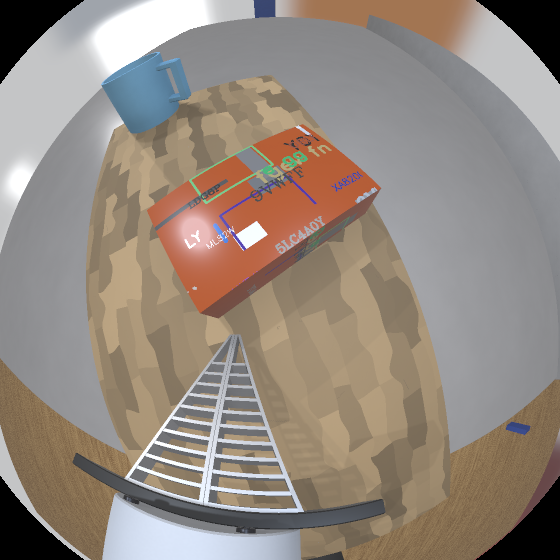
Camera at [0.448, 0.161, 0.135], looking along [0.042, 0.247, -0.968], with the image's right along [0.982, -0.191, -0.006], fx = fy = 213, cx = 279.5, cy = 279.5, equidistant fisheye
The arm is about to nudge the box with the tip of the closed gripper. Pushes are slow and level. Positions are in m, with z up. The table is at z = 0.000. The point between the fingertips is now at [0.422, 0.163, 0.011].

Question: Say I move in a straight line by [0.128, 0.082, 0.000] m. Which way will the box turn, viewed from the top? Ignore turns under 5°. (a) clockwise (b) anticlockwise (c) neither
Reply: c

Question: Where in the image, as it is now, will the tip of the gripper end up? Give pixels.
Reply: [386, 194]

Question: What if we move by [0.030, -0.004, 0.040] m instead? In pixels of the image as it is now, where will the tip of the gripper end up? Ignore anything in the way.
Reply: [291, 336]

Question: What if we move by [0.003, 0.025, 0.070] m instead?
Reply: [183, 252]

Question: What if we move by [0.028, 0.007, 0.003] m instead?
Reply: [280, 318]

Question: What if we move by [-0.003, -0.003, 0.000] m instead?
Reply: [232, 344]
